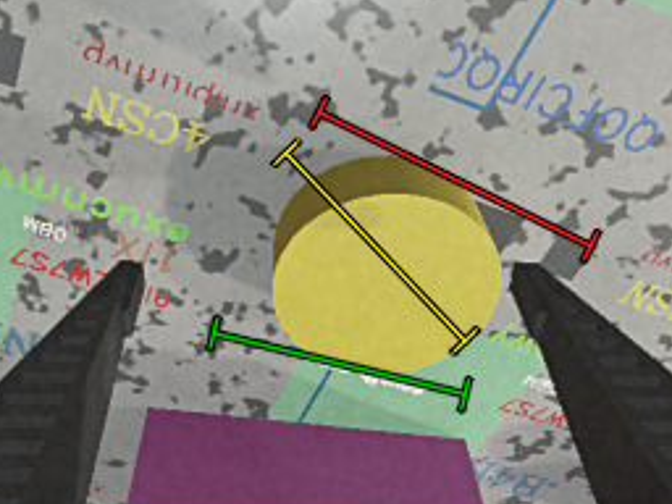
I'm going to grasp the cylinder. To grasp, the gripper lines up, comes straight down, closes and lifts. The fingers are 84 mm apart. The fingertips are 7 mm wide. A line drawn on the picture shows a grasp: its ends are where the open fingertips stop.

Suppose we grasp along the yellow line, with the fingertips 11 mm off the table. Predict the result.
It's held firmly, and lifts cleanly.
